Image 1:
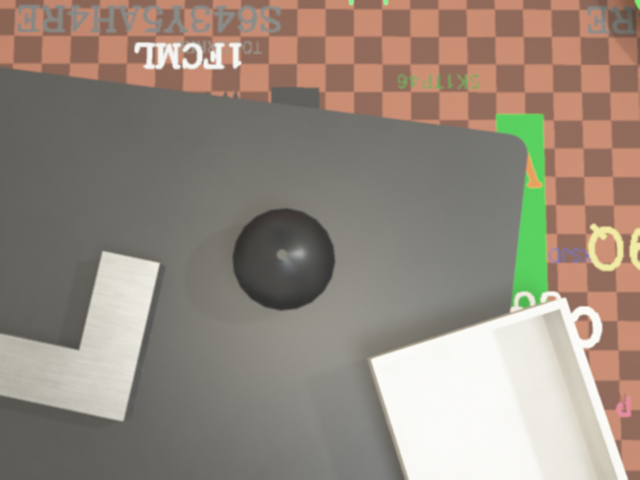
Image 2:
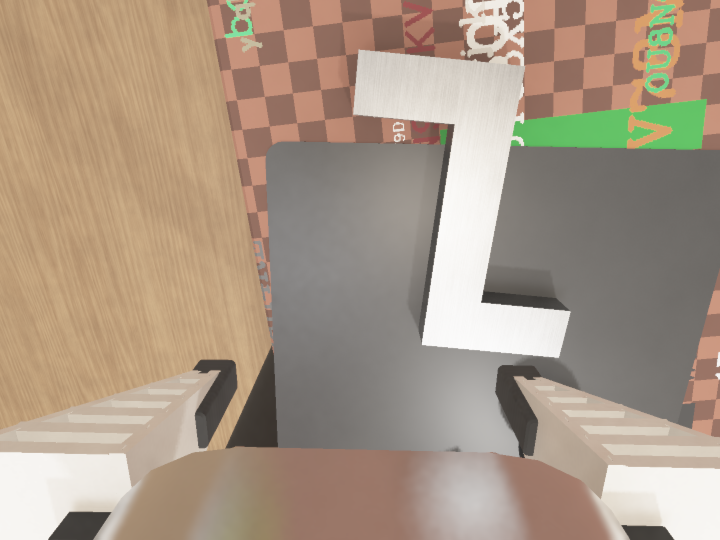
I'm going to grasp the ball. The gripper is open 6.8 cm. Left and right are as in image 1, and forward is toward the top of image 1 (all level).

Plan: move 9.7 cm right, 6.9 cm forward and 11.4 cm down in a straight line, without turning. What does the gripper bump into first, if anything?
Nothing
